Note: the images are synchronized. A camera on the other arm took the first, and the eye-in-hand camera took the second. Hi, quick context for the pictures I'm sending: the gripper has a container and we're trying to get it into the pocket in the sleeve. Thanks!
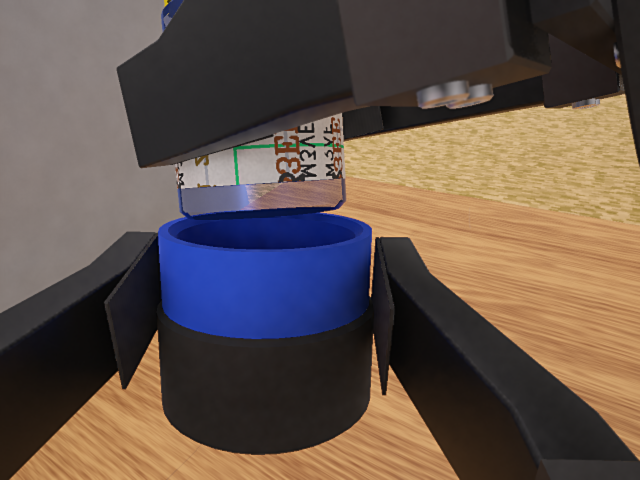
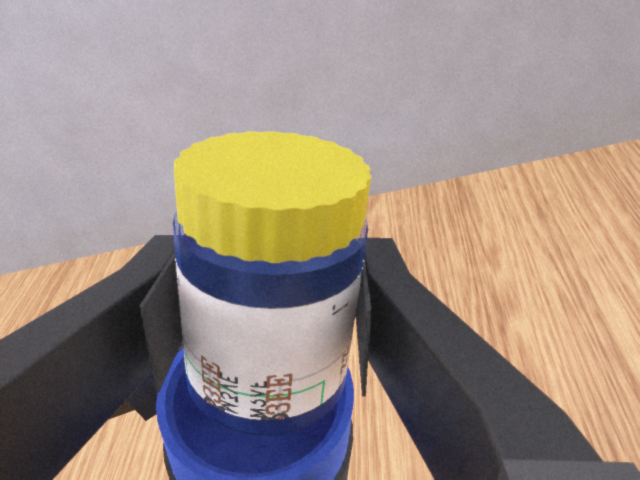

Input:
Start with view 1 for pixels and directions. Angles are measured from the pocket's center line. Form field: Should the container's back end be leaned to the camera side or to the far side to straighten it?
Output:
The back end should be leaned 7° to the camera side.
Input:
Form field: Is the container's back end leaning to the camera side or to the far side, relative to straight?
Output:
The back end leans 7° to the far side.
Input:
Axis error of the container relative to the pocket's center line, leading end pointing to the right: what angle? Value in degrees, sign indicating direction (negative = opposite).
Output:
4
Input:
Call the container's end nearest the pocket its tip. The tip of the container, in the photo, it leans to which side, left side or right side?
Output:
right
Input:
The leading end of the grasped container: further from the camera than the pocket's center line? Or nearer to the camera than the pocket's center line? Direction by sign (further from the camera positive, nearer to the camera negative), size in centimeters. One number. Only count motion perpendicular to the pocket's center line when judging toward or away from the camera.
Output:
0.43
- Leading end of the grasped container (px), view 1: (265, 212)
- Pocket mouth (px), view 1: (267, 226)
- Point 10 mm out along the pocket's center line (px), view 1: (267, 190)
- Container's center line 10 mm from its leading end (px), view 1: (262, 176)
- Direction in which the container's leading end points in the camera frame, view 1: [0.06, 0.99, 0.12]
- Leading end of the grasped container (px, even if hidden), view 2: (267, 372)
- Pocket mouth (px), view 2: (257, 388)
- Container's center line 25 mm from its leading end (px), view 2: (269, 306)
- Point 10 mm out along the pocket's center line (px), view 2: (255, 367)
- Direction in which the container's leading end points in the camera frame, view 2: [-0.08, 0.85, 0.52]
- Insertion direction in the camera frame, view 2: [-0.03, 0.78, 0.62]
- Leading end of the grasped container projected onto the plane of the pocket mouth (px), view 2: (267, 378)
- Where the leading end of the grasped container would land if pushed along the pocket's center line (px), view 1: (265, 223)
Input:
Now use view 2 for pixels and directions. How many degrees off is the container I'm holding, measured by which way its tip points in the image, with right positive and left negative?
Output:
-3°
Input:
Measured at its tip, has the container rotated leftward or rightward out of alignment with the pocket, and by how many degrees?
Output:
Leftward, 3°
